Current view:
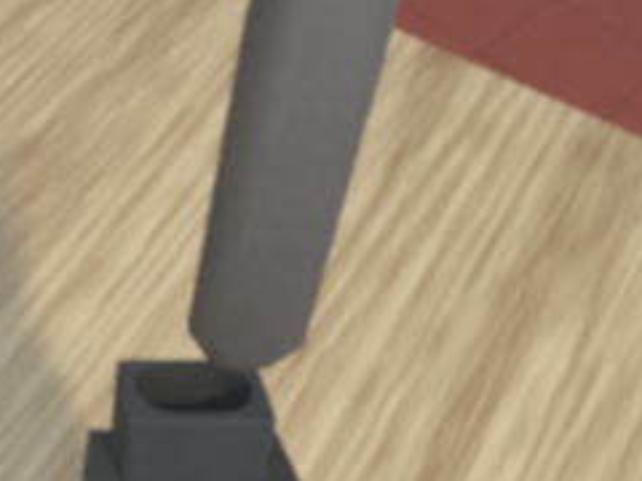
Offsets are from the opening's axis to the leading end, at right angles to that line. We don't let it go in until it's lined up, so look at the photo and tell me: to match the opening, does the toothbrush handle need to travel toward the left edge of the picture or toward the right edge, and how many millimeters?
Toward the left edge, 5.4 mm

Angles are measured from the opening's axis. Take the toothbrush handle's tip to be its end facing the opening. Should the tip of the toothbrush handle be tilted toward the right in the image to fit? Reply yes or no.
yes

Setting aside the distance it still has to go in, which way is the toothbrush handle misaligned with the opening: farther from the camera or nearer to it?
Nearer

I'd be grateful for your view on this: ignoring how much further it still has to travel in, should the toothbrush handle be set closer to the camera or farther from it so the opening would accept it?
farther

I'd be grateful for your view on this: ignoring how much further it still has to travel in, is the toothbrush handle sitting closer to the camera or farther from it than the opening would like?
closer
